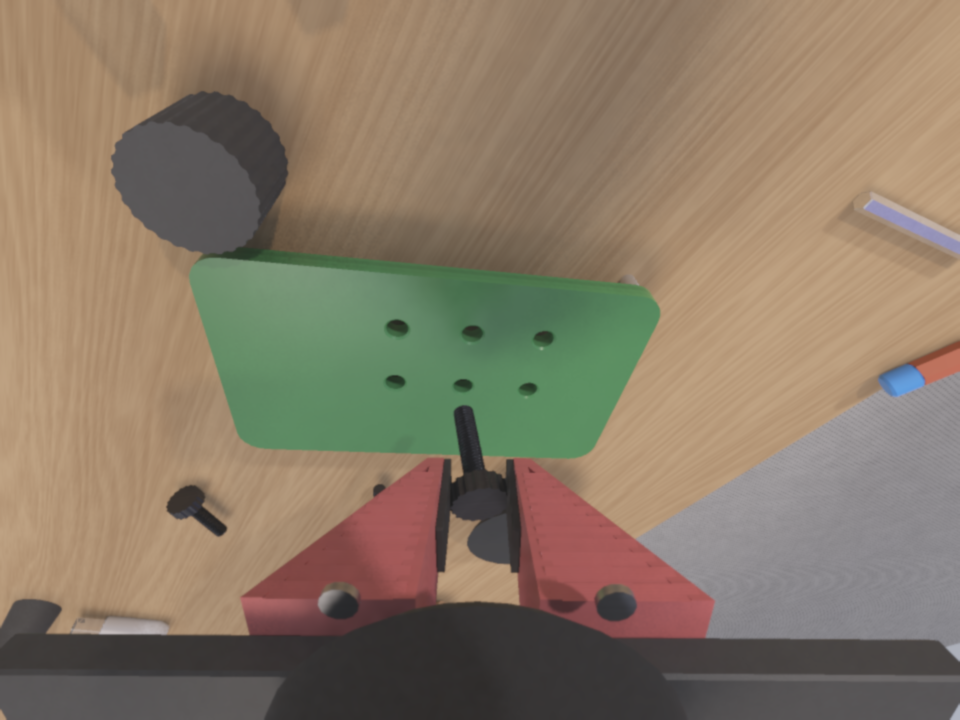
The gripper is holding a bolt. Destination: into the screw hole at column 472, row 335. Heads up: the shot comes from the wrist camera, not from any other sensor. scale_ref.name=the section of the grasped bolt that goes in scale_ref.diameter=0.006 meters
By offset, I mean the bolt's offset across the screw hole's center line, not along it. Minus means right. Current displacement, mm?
4 mm
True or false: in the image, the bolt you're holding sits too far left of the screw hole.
True
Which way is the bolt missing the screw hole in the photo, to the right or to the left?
It's missing it to the left.
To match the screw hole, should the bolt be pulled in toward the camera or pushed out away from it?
Pulled in
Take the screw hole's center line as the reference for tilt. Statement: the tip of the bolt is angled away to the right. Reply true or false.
false
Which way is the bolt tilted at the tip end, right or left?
Left
